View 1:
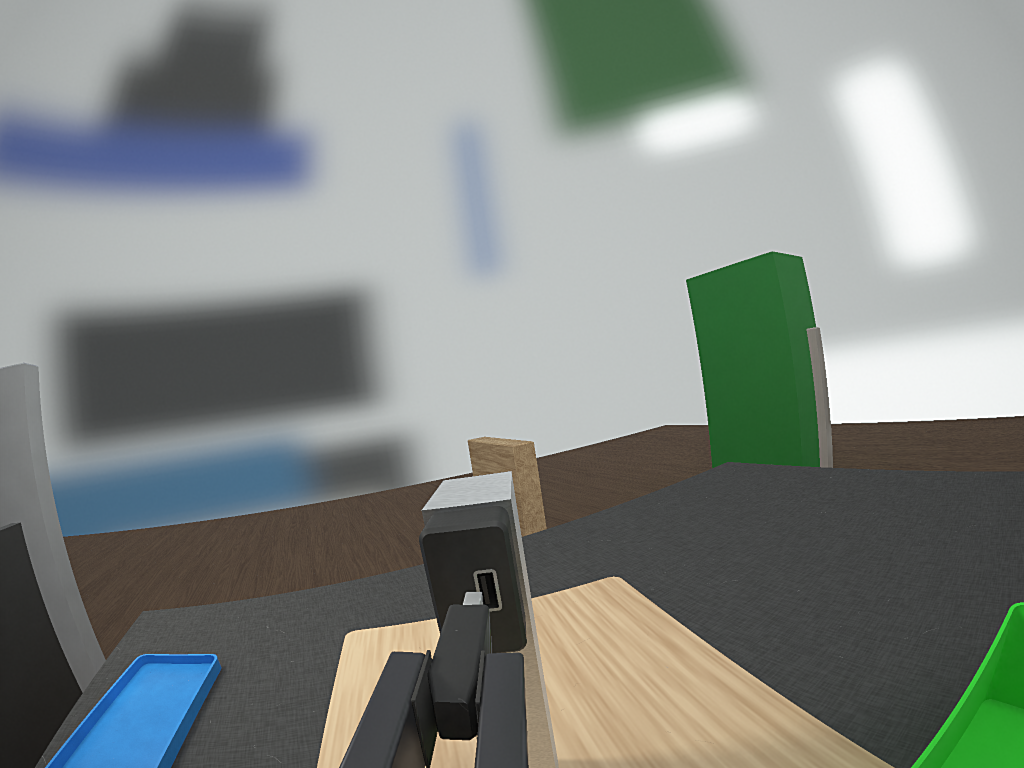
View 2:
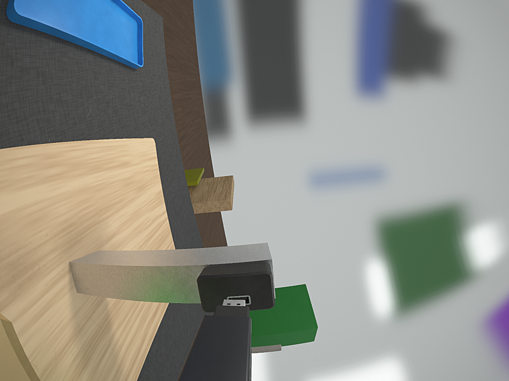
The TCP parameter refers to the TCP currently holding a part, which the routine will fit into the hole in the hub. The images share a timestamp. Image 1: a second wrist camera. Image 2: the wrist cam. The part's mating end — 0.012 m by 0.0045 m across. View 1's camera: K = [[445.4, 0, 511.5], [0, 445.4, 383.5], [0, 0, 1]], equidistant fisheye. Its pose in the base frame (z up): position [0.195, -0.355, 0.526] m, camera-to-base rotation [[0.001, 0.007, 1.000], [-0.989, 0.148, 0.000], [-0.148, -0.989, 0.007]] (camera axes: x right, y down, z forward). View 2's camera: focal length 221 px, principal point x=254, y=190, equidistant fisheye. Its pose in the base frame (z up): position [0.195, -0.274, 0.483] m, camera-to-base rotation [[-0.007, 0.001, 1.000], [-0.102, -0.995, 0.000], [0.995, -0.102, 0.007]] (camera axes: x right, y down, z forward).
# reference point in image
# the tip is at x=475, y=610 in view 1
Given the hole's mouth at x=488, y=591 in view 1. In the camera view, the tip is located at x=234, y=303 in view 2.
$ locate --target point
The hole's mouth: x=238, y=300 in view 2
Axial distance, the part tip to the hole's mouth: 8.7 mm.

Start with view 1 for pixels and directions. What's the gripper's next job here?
Turn the part 6° anticlockwise, as seen from its rear end. Move the part 3 mm to the right and 2 mm toward the viewer. Then guide it straight in.
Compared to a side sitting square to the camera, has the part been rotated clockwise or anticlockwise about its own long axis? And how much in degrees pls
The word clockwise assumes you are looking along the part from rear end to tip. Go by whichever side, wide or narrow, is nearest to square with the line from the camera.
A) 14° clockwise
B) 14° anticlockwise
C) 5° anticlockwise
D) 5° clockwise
B
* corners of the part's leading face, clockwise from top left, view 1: x=465, y=591, x=482, y=591, x=484, y=627, x=469, y=627
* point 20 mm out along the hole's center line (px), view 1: x=484, y=624
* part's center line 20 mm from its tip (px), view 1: x=468, y=648
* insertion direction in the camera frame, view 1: [0.00, 0.01, 1.00]
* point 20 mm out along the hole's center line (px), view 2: x=236, y=318
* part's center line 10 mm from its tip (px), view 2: x=233, y=311
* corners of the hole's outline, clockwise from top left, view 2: x=228, y=297, x=248, y=296, x=249, y=303, x=229, y=304
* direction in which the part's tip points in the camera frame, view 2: [-0.01, 0.02, 1.00]
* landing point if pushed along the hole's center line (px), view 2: x=235, y=296
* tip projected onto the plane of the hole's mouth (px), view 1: x=477, y=596
